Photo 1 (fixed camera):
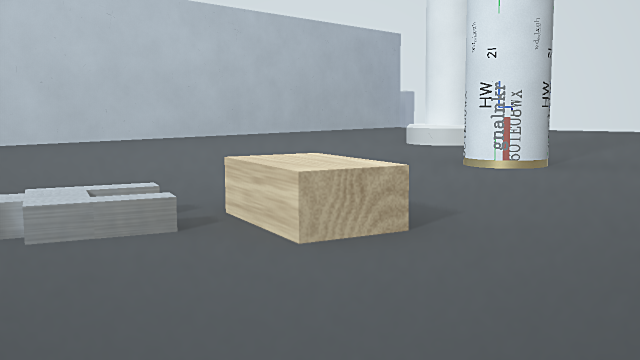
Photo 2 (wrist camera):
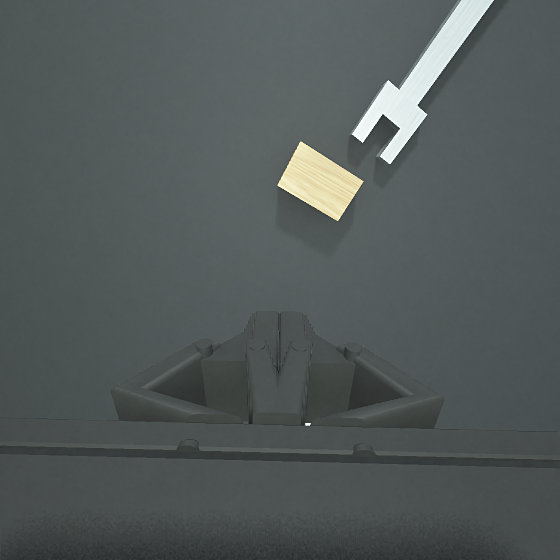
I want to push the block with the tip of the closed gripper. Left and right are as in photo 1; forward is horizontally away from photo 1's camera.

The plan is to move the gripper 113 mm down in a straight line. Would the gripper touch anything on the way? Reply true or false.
false
